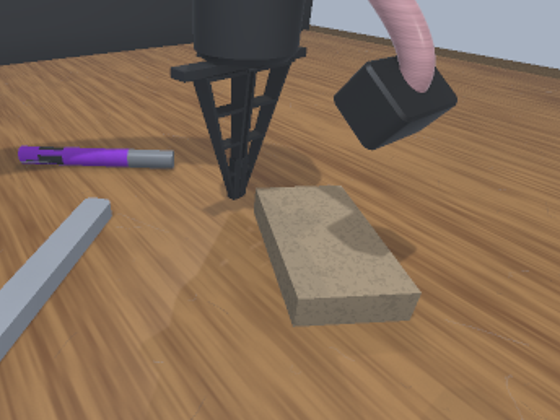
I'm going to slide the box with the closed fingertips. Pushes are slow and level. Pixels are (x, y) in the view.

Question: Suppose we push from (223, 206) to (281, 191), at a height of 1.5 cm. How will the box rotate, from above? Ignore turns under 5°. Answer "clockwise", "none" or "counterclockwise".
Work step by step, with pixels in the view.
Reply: In the view, it goes mostly right.
The center of mass is at (320, 244). Projected to the push's height, it's at (322, 238).
The push's line passes above the center of mass.
Pushing right, above the center of mass, turns it clockwise.
Answer: clockwise
